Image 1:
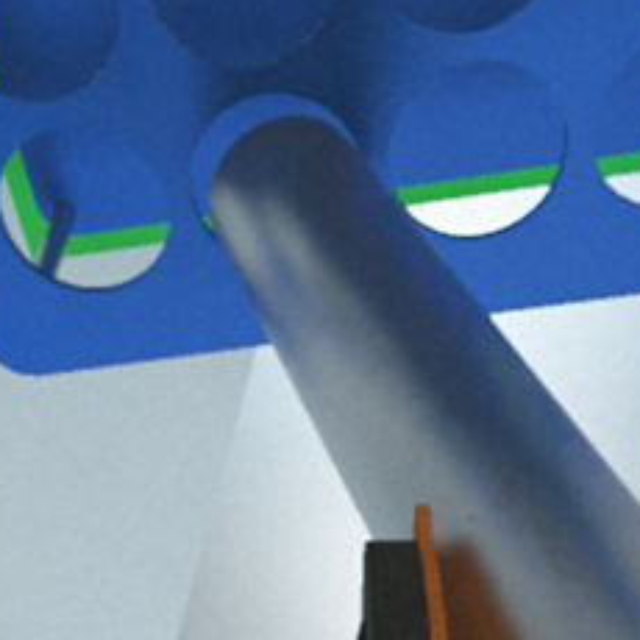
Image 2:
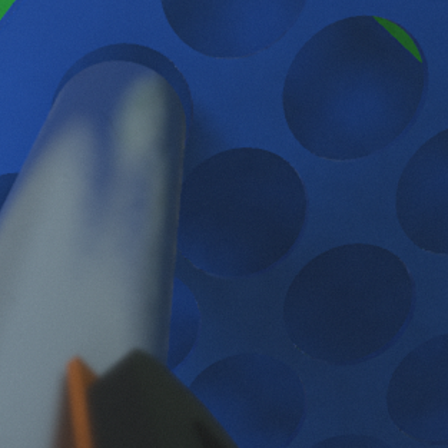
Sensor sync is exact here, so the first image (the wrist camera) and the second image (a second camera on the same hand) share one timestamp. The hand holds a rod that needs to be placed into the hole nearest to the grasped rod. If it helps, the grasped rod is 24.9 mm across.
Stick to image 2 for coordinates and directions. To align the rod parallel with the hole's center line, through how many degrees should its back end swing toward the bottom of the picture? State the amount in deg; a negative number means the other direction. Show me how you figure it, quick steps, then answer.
Leading end at (118, 123)
50 mm back along its center line: (82, 251)
If it were straight, that would be at (163, 189)
The difference has a component of 65.9 px toward the bottom of the picture
At about 7.22 px/mm, that's 65.9 / 7.22 = 9.1 mm
Its back end leans asin(9.1 / 50) = 10° that way, so its leading end points toward the top of the picture
Final answer: -10

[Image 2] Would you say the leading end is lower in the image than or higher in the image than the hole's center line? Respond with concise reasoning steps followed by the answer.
Leading end at (118, 123), hole at (121, 117)
Gap along the axis ≈ 3.0 mm
Pushed straight in, it lands at (116, 120)
Its miss has a component of 3.6 px toward the bottom of the picture
Scale that way ≈ 5.27 px/mm
Offset = 3.6 / 5.27 = 0.7 mm
Final answer: Lower

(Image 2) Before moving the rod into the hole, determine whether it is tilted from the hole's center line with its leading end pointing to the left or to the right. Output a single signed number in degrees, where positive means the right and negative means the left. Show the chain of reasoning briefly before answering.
Leading end at (118, 123)
50 mm back along its center line: (82, 251)
If it were straight, that would be at (163, 189)
The difference has a component of 76.5 px to the left
At about 7.51 px/mm, that's 76.5 / 7.51 = 10.2 mm
Its back end leans asin(10.2 / 50) = 12° that way, so its leading end points to the right
Final answer: +12
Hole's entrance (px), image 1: (276, 184)
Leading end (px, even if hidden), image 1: (284, 193)
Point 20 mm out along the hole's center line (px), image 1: (275, 242)
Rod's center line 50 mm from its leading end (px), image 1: (391, 359)
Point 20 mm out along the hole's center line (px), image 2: (136, 136)
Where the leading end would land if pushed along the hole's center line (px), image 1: (284, 185)

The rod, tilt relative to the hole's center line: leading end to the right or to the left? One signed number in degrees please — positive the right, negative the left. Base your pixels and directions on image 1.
-16

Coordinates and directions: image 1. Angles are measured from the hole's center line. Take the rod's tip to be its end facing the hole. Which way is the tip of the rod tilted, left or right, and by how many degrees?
Left, 16 degrees
